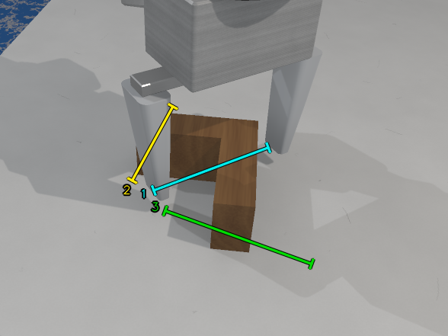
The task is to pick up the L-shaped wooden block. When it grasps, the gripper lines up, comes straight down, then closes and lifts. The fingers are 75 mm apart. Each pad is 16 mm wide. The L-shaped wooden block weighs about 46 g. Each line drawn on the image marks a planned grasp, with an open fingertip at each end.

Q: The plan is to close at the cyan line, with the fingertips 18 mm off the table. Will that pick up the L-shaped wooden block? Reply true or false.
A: true
